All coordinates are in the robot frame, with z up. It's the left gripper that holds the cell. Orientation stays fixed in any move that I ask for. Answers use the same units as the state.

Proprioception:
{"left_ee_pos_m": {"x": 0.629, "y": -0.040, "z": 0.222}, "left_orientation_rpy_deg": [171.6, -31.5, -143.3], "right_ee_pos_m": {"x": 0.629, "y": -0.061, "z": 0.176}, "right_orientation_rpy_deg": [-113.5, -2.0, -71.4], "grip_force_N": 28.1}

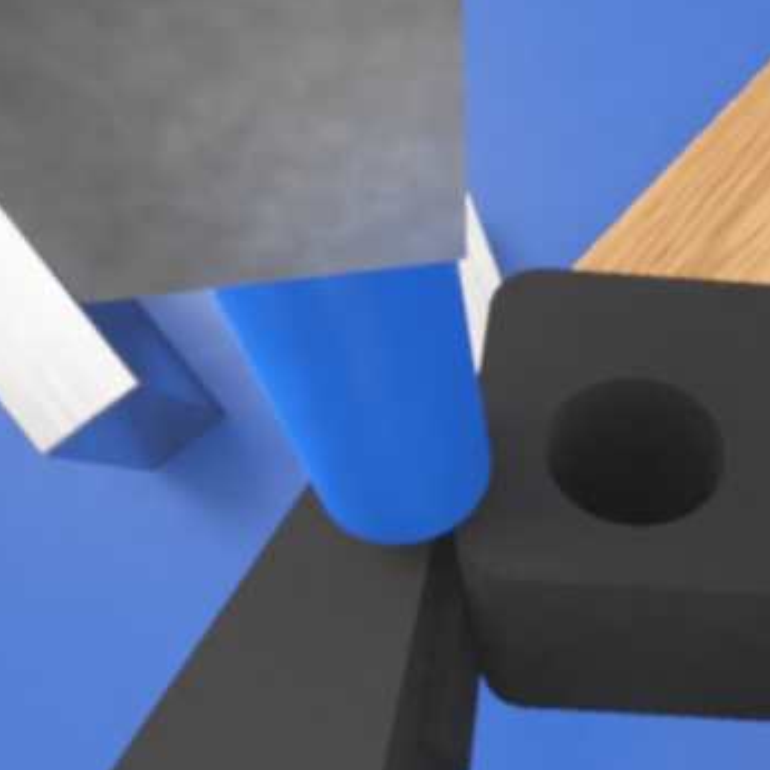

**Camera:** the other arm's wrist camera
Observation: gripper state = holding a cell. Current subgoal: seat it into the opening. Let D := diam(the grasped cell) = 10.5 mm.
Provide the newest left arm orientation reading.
[171.6, -31.5, -143.3]

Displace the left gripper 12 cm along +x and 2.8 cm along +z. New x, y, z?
{"x": 0.749, "y": -0.040, "z": 0.250}
